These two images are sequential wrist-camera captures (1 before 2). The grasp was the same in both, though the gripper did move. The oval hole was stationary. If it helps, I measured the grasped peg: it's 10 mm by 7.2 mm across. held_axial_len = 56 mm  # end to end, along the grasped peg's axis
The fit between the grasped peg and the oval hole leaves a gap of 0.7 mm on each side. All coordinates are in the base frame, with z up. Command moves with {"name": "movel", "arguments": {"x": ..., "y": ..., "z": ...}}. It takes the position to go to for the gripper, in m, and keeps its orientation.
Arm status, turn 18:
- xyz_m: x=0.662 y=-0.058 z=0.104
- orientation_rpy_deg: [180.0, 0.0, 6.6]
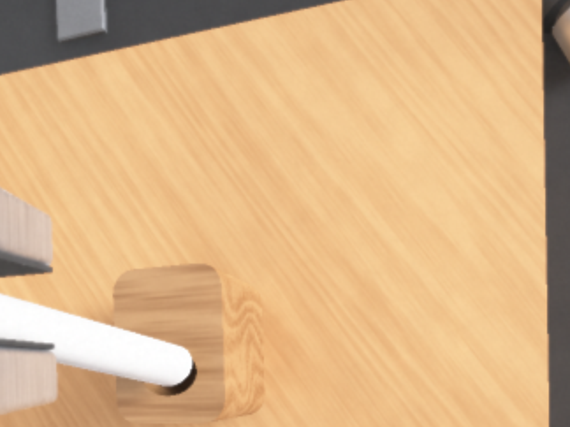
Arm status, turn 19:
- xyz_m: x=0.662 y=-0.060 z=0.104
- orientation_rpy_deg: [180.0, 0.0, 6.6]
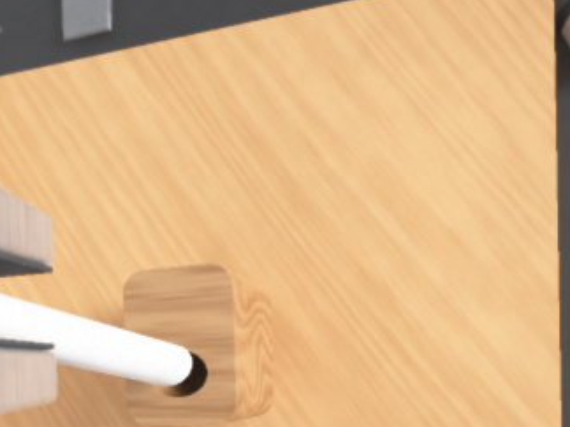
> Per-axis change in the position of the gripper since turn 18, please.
x=0.000 y=-0.002 z=0.000

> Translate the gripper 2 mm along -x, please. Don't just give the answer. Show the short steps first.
Now at x=0.662 y=-0.060 z=0.104
Move by x=-0.002 y=0.000 z=0.000
x: 0.662 - 0.002 = 0.660
y: -0.060 + 0.000 = -0.060
z: 0.104 + 0.000 = 0.104
Answer: {"name": "movel", "arguments": {"x": 0.660, "y": -0.060, "z": 0.104}}
